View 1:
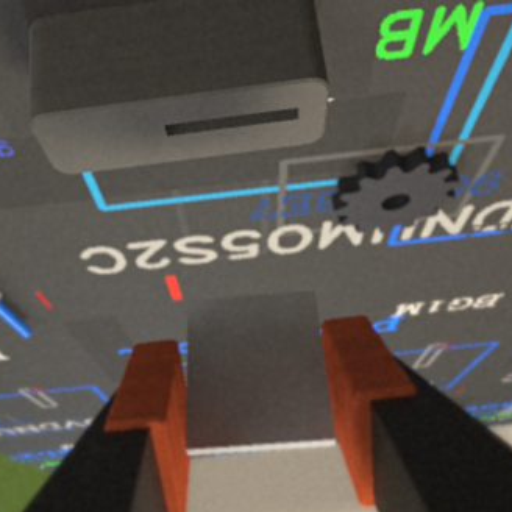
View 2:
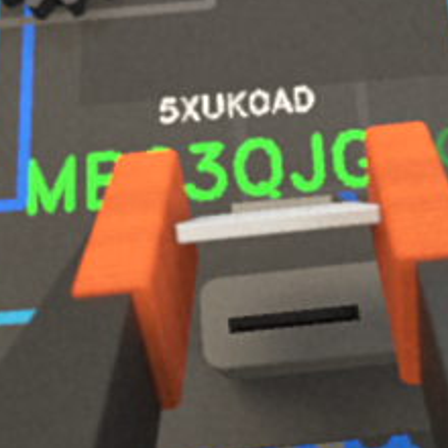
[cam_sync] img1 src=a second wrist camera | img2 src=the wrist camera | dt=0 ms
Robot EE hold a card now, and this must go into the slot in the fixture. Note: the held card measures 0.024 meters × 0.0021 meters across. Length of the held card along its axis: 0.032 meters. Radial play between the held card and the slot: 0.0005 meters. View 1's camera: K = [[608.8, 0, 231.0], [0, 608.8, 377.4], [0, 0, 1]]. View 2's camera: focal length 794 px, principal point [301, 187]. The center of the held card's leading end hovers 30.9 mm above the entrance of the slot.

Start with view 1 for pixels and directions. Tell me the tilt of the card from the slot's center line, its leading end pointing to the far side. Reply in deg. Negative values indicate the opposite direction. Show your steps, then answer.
If it were straight, the card would be seen about 66° from end-on
It's seen about 48° from end-on
Its rear end leans 66 - 48 = 18° to the near side, so its leading end points to the far side
Answer: 18
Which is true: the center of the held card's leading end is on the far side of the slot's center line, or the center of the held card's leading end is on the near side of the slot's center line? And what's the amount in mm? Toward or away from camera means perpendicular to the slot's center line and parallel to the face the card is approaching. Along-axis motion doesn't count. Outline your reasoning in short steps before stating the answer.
Leading end at [251, 298], slot at [232, 122]
Gap along the axis ≈ 30.9 mm
Pushed straight in, it lands at [235, 160]
Its miss has a component of 38.0 px to the far side
Scale that way ≈ 3.33 px/mm
Offset = 38.0 / 3.33 = 11.4 mm
Answer: 11.4 mm to the far side
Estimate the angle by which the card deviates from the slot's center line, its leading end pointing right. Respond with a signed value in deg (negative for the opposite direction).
2
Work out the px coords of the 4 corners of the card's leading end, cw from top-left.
[188, 300], [314, 289], [314, 297], [189, 307]
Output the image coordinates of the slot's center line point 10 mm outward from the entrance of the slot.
[237, 168]
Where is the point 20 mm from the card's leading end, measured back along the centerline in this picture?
[256, 385]
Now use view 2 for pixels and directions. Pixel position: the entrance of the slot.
[293, 319]
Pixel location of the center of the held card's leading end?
[277, 216]
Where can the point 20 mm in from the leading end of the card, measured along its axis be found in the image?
[278, 220]
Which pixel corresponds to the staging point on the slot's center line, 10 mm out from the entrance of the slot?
[290, 310]
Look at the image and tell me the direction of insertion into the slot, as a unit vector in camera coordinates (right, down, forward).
[0.04, 0.32, 0.95]
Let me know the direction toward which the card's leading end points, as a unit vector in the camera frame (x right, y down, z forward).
[-0.04, 0.01, 1.00]
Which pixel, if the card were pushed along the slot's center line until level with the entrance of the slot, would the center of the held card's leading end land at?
[288, 260]
